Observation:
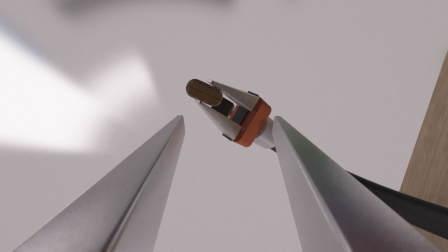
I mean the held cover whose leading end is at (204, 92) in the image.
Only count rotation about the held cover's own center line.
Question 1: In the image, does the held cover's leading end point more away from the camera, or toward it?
Toward

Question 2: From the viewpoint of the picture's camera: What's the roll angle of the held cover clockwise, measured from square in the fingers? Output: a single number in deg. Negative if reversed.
-7
